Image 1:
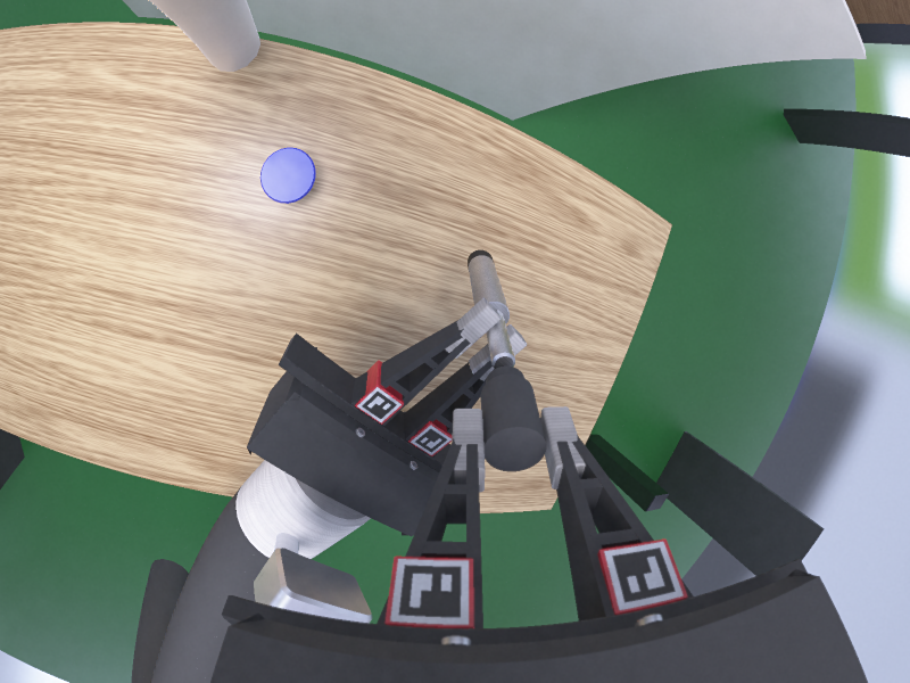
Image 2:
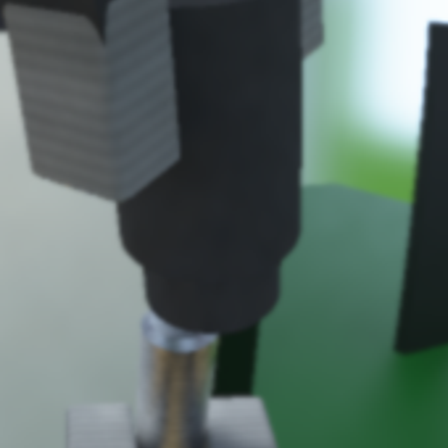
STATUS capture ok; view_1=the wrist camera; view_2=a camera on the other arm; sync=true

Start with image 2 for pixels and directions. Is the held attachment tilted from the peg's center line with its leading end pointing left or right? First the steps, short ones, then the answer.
Leading end at (212, 290)
30 mm back along its center line: (200, 55)
If it were straight, that would be at (233, 55)
The difference has a component of 32.8 px left
At about 9.97 px/mm, that's 32.8 / 9.97 = 3.3 mm
Its rear end leans asin(3.3 / 30) = 6° that way, so its leading end points right
Final answer: right
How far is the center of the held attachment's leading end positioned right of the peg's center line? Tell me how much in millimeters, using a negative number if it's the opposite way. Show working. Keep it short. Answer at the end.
Leading end at (212, 290), peg at (180, 318)
Gap along the axis ≈ 6.7 mm
Pushed straight on, it lands at (208, 333)
Its miss has a component of 29.3 px right
Scale that way ≈ 8.04 px/mm
Offset = 29.3 / 8.04 = 3.6 mm
Final answer: 3.6
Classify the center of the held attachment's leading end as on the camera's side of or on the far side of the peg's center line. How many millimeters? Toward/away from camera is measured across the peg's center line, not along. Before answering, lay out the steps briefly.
Image 2: leading end at (212, 290), peg at (180, 318)
Image 1: leading end at (505, 382), peg at (504, 363)
Let g be the gap along the axis, d the offset away from image 2's camera, and s the offset to the right in image 2
s ≈ 3.6 mm
In image 2 it looks 3.5 mm out along the axis: 0.76 g + 0.65 d - 0.01 s = 3.5
In image 1 it looks -1.2 mm across the axis (right is positive): 0.95 d + 0.3 s = -1.2
Solving: g = 6.7 mm, d = -2.4 mm
Final answer: camera's side, 2.4 mm
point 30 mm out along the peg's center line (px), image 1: (515, 415)
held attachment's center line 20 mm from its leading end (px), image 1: (509, 413)
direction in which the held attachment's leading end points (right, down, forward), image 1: [0.00, -0.47, 0.88]
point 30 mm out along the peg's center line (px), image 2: (194, 102)
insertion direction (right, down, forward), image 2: [0.03, 0.82, 0.57]
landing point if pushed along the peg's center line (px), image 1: (503, 372)
